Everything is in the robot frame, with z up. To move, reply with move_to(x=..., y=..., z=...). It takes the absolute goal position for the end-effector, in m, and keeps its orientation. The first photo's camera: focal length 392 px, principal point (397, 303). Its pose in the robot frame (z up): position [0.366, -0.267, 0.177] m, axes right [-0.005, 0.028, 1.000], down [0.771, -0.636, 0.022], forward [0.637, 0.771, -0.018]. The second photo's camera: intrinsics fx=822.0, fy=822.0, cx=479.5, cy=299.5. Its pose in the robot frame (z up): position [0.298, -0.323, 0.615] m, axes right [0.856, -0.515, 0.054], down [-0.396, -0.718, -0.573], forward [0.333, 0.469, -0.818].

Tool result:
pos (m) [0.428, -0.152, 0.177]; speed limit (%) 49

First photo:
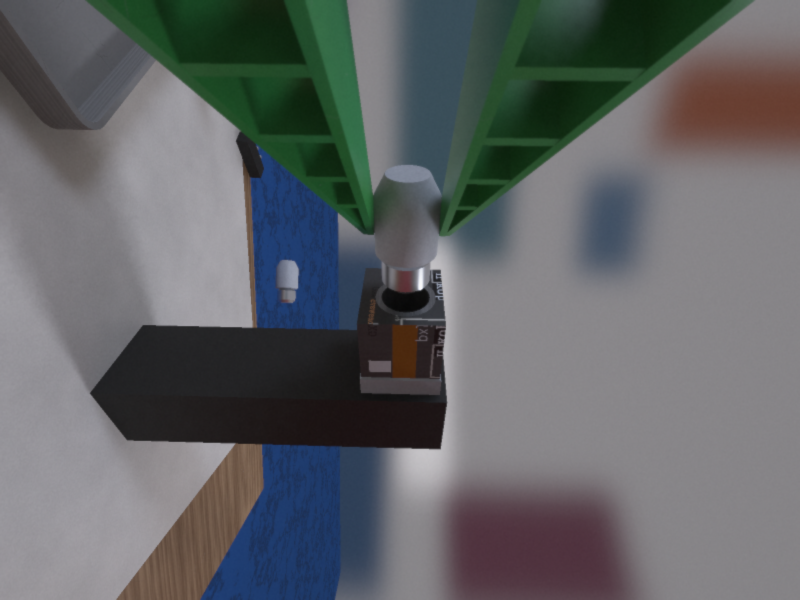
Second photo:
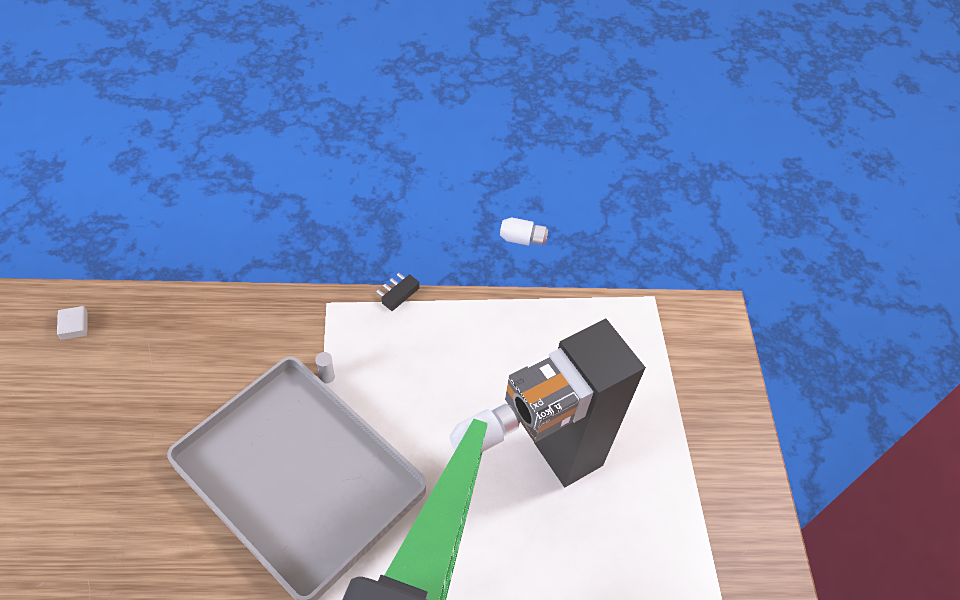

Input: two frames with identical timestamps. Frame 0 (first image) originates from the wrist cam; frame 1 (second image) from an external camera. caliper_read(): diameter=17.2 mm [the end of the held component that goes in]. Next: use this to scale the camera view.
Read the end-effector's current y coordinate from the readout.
-0.152 m
